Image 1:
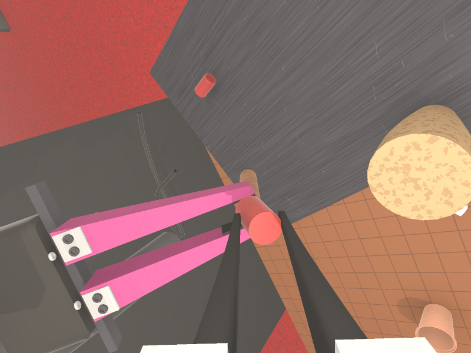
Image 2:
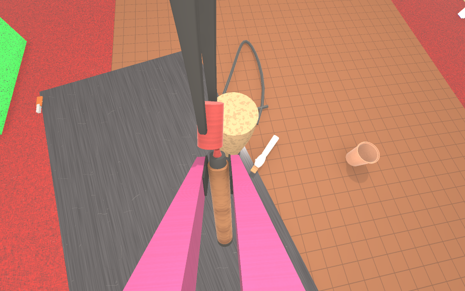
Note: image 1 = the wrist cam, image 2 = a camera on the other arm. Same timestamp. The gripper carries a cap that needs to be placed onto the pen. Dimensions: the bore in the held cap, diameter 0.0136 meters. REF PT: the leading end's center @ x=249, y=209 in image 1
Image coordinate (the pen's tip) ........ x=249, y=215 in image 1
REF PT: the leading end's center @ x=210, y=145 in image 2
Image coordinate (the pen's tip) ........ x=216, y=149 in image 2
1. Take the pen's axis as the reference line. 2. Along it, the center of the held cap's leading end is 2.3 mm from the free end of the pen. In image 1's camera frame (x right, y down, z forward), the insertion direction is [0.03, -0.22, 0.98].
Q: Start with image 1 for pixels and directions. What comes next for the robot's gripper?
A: Swing the cap's tail end 15 degrees to the left, pivoting on its leading end. Shift the cap 4.6 mm further from the camera. Then slide it straight on.
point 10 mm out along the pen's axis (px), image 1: x=250, y=222
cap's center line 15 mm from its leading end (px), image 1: x=257, y=218
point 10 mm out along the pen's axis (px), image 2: x=215, y=136
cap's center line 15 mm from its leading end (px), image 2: x=210, y=123
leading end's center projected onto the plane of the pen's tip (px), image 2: x=210, y=148
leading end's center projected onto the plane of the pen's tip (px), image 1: x=249, y=208
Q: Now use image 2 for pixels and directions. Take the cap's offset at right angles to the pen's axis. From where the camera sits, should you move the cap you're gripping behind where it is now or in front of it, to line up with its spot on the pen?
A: In front
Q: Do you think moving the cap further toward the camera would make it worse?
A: No
